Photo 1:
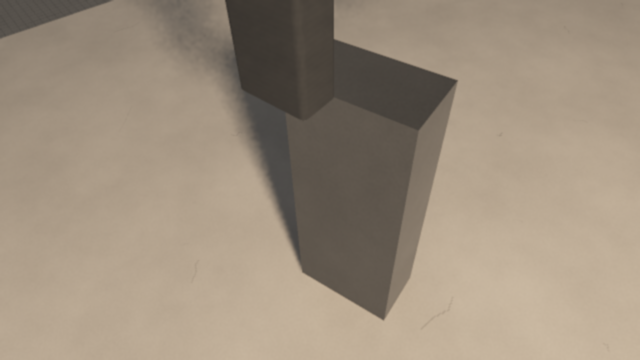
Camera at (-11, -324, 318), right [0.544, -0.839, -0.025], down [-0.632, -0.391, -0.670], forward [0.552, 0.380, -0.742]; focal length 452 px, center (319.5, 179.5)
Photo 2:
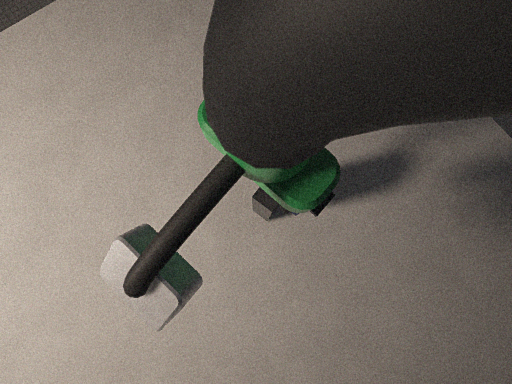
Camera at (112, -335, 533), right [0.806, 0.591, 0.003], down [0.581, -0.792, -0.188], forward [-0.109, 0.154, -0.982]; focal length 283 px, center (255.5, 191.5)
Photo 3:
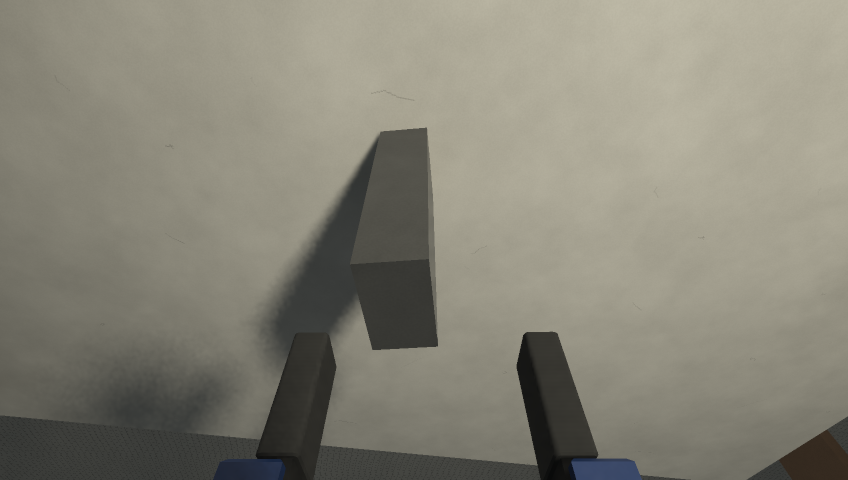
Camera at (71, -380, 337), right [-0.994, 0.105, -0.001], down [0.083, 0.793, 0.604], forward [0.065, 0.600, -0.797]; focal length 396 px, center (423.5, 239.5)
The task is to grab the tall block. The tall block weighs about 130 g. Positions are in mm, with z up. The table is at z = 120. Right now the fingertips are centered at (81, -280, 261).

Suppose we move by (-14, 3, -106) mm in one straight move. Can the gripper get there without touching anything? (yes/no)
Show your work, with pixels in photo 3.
Path of the gripper's tip: (426, 350) to (453, 184)
Height above the table: 141 mm to 35 mm
After 27 mm, a finger hits the tall block at (353, 278).
Answer: no
